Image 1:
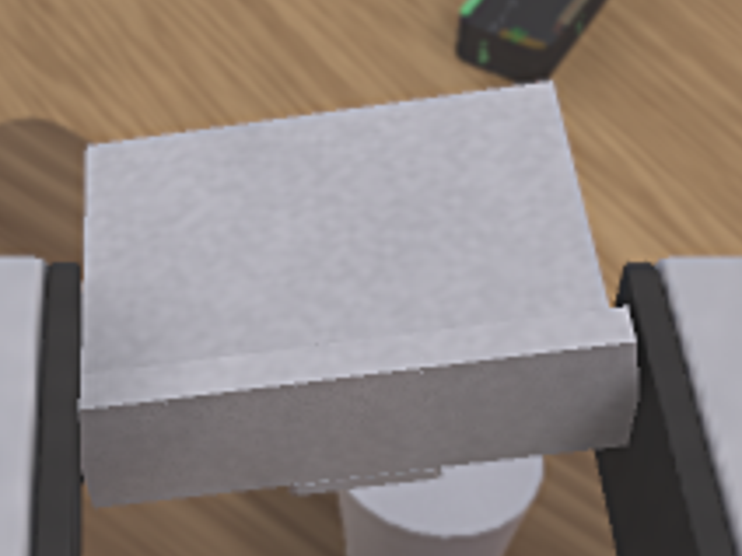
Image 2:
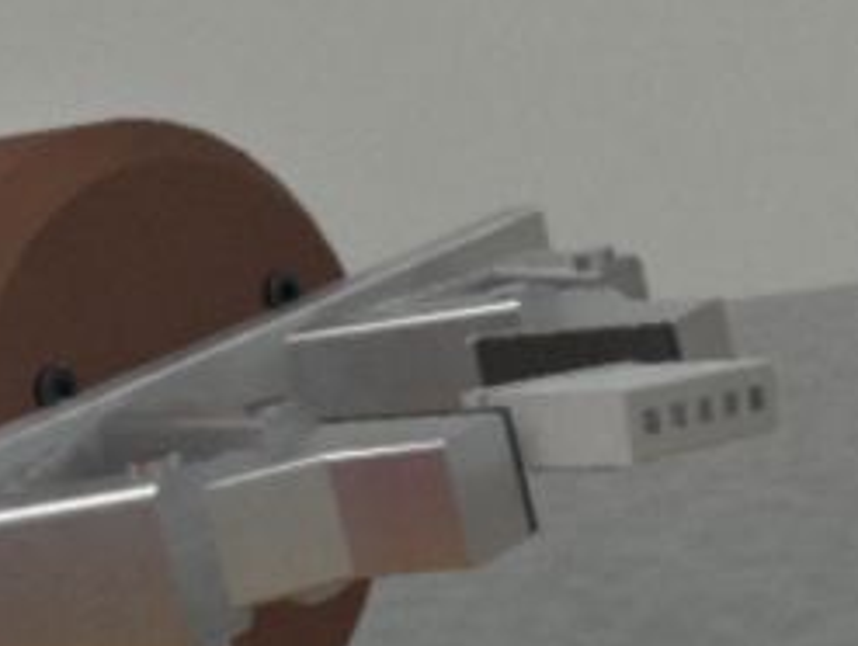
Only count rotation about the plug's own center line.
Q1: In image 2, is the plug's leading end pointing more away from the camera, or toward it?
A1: Toward

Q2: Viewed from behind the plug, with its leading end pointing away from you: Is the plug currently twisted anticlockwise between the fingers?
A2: Yes

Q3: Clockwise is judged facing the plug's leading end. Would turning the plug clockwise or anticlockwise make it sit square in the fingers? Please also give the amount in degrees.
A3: Anticlockwise, 11°

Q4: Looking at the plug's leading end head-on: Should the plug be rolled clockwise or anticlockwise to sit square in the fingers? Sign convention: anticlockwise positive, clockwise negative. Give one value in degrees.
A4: 11

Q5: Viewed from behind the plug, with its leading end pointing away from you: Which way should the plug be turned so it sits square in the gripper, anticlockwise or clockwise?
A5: Clockwise
